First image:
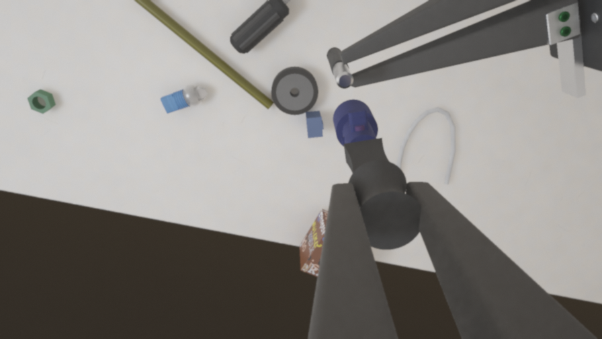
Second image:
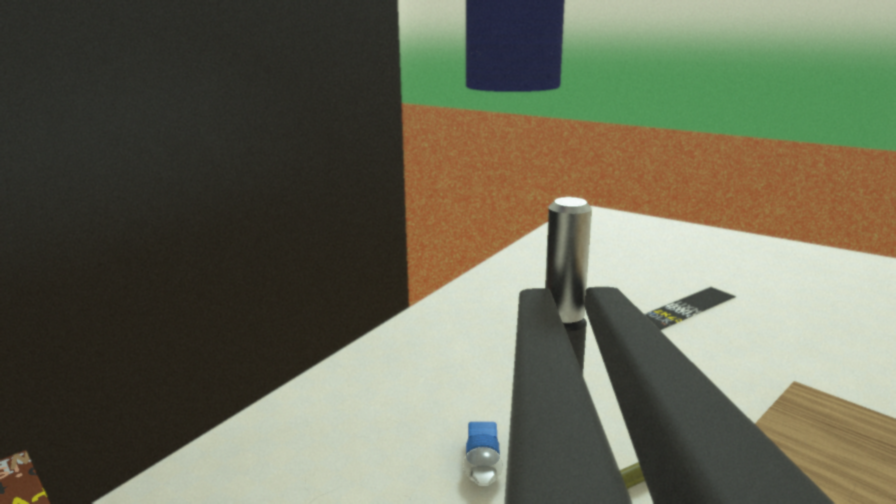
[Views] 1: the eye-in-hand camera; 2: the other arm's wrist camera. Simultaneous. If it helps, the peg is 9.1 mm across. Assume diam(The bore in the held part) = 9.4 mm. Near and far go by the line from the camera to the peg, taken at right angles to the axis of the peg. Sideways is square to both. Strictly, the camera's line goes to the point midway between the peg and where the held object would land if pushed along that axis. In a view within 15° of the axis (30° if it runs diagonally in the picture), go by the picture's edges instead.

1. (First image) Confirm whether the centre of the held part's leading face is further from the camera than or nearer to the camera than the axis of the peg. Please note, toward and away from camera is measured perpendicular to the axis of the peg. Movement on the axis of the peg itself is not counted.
further
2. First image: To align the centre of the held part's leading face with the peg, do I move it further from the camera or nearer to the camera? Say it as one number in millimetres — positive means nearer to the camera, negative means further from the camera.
+12.4
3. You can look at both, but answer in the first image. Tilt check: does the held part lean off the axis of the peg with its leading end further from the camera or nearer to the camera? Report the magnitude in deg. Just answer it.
0°
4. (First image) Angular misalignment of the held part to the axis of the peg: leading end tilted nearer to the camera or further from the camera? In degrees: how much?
0°
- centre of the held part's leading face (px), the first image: [352, 118]
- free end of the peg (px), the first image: [344, 80]
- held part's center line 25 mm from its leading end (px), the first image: [358, 136]
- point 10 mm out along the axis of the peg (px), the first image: [346, 85]
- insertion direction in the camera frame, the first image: [-0.01, -0.43, 0.90]
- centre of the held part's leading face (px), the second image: [512, 87]
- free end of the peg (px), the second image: [570, 201]
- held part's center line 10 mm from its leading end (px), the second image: [514, 35]
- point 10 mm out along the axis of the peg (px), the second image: [573, 154]
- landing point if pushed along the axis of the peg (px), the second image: [510, 199]
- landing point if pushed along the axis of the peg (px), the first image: [347, 104]
